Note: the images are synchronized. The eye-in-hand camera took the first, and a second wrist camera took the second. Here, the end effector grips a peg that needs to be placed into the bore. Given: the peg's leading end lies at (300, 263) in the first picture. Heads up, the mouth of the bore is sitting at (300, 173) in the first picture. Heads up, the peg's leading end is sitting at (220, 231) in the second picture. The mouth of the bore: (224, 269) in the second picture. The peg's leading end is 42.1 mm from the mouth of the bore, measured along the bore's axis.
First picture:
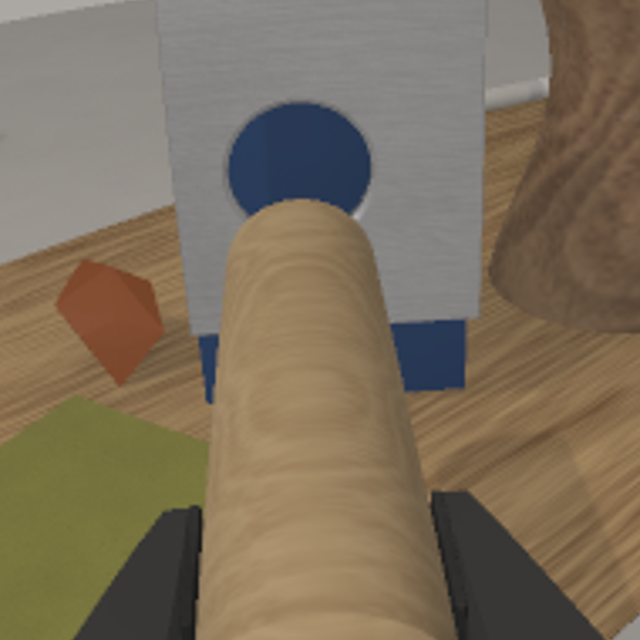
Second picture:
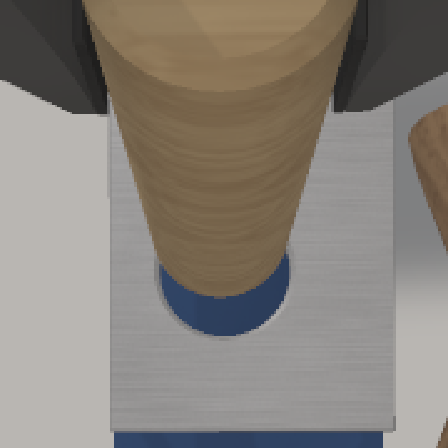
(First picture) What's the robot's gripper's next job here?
It's lined up and straight, so slide it straight in.
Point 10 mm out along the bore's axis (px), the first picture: (301, 190)
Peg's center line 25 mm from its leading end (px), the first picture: (304, 332)
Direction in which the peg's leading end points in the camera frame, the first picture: [-0.06, -0.51, 0.86]
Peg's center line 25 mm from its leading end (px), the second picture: (220, 192)
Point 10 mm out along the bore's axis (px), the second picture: (225, 260)
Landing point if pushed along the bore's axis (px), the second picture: (220, 277)
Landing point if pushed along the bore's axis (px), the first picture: (295, 181)
